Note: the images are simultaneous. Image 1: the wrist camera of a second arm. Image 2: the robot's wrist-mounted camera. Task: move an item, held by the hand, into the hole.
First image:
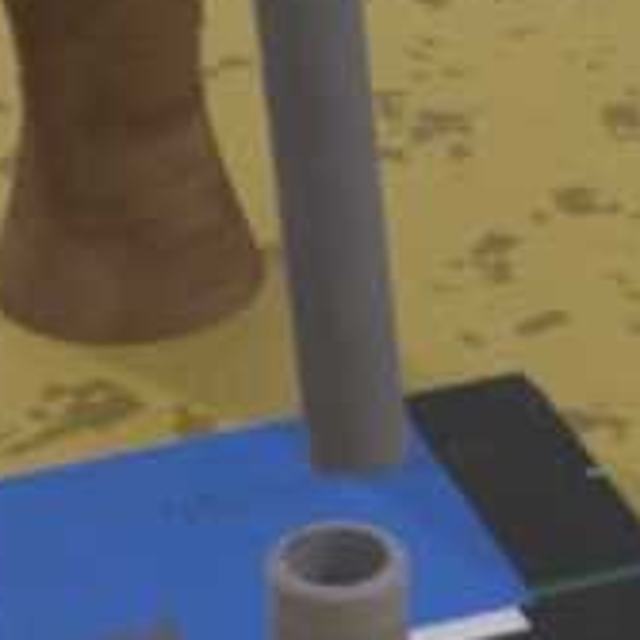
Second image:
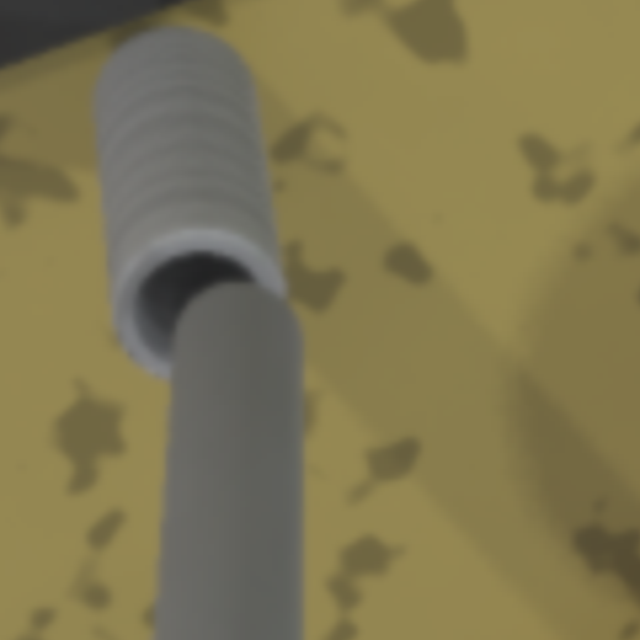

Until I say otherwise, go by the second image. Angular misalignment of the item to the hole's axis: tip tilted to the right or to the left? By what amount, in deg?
right, 3 degrees
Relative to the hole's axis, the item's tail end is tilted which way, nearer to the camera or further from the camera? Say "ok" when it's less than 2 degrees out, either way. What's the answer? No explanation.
nearer
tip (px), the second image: [238, 344]
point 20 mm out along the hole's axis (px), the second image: [220, 491]
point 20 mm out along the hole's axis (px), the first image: [325, 308]
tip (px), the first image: [358, 456]
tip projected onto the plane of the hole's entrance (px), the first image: [361, 542]
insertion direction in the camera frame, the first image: [0.02, 0.76, 0.65]
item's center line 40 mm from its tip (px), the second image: [229, 619]
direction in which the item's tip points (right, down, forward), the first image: [0.09, 0.86, 0.51]
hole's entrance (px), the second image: [199, 311]
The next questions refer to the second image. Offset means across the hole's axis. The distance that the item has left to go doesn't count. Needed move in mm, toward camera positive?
-2 mm
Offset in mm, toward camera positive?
2 mm
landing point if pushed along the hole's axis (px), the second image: [230, 282]
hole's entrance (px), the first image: [336, 556]
